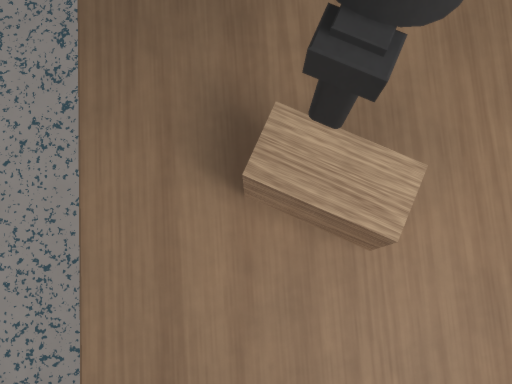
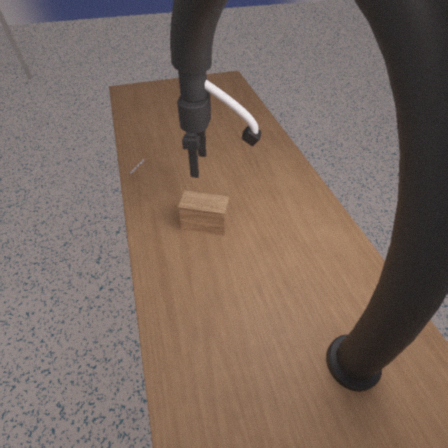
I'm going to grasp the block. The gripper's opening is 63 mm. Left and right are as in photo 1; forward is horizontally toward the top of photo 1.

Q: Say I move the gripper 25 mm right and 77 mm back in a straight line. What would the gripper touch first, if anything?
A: Nothing
